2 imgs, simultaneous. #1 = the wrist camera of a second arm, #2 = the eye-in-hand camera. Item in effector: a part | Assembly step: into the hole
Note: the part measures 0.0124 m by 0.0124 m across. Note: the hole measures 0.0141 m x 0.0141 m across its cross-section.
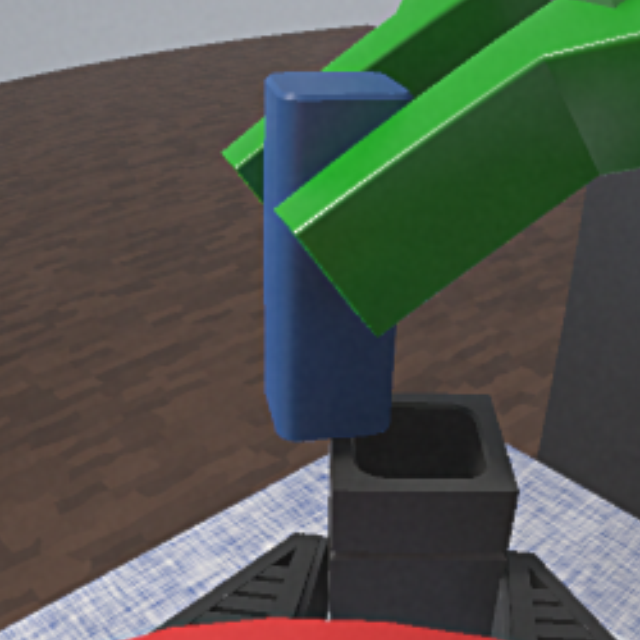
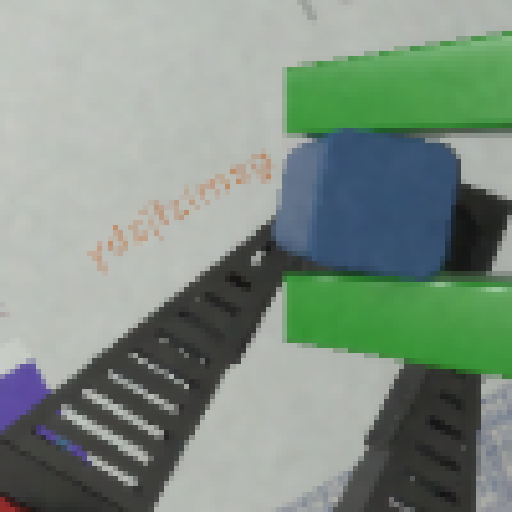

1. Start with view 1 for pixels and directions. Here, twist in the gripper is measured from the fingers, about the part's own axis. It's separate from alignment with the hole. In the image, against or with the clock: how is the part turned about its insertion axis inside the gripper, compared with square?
with the clock
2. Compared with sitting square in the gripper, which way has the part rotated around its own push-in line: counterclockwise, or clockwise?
It has rotated clockwise, by 9 degrees.
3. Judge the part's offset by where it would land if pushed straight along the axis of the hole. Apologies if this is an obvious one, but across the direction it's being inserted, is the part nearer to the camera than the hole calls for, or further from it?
further
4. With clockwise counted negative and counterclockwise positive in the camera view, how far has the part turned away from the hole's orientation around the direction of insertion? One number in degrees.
+11°
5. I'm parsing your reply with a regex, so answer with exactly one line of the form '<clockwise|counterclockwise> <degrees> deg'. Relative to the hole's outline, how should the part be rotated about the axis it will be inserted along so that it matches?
clockwise 11 deg
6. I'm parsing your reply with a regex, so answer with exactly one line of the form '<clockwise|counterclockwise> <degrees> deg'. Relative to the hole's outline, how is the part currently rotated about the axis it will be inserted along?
counterclockwise 11 deg
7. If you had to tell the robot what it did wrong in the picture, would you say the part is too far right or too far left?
I'd say it's too far left.
